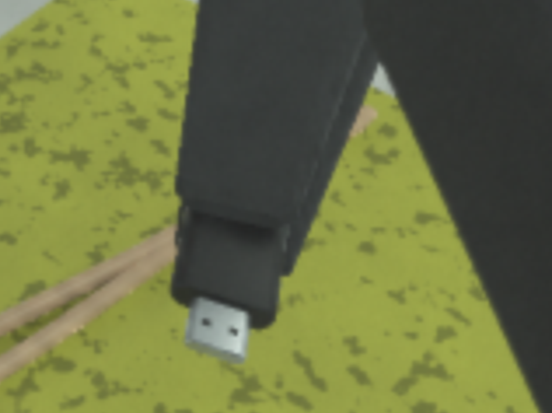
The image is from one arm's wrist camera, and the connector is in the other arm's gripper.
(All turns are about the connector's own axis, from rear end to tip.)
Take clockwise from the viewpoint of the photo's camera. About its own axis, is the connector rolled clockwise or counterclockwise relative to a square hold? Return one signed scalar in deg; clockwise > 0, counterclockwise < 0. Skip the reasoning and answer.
14
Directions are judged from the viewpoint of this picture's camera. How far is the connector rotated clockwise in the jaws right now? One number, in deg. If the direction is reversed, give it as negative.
14
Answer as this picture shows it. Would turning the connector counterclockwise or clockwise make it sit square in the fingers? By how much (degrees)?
counterclockwise, 14 degrees
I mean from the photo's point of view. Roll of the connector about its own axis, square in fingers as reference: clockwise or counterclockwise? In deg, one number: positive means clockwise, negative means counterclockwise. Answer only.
14
